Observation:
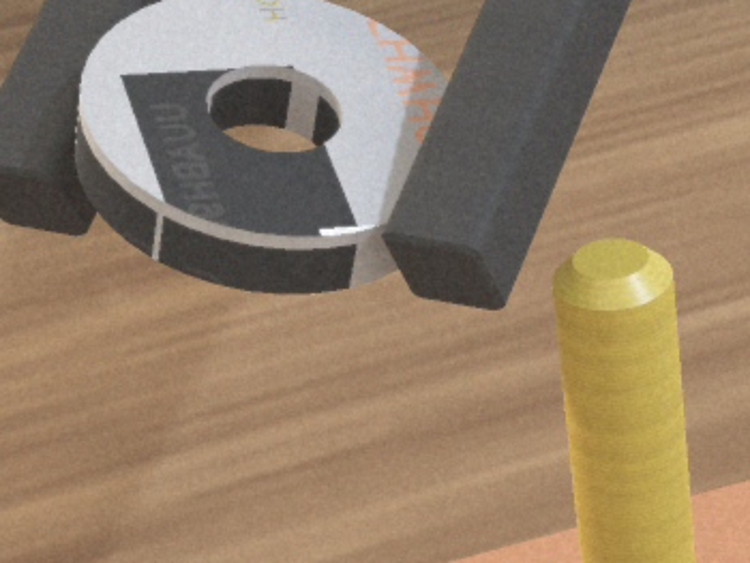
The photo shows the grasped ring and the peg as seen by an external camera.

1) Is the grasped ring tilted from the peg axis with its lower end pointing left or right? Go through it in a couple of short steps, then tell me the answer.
Lower end at (265, 168)
10 mm back along its center line: (278, 82)
If it were straight, that would be at (249, 69)
The difference has a component of 28.1 px right
At about 11.57 px/mm, that's 28.1 / 11.57 = 2.4 mm
Its upper end leans asin(2.4 / 10) = 14° that way, so its lower end points left
Answer: left
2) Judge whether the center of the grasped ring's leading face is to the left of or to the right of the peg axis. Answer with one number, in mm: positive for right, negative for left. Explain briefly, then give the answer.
Lower end at (265, 168), peg at (610, 258)
Gap along the axis ≈ 7.3 mm
Pushed straight on, it lands at (277, 237)
Its miss has a component of 328.0 px left
Scale that way ≈ 11.17 px/mm
Offset = 328.0 / 11.17 = 29.4 mm
Answer: -29.4
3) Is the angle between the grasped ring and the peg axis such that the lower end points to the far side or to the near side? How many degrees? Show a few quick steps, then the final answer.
If it were straight, the grasped ring would be seen about 60° from end-on
It's seen about 49° from end-on
Its upper end leans 60 - 49 = 11° to the near side, so its lower end points to the far side
Answer: far side, 11 degrees
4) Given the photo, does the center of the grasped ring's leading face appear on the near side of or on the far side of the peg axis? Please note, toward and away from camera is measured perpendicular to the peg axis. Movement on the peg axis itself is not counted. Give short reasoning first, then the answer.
Lower end at (265, 168), peg at (610, 258)
Gap along the axis ≈ 7.3 mm
Pushed straight on, it lands at (277, 237)
Its miss has a component of 59.7 px to the far side
Scale that way ≈ 5.8 px/mm
Offset = 59.7 / 5.8 = 10.3 mm
Answer: far side
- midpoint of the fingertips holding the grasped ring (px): (228, 237)
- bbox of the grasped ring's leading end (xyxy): [75, 49, 450, 296]
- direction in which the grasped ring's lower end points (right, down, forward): [-0.24, 0.69, 0.68]
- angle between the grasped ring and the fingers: 69 degrees
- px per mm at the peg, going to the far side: 6.0
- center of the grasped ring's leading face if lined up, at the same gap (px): (604, 188)
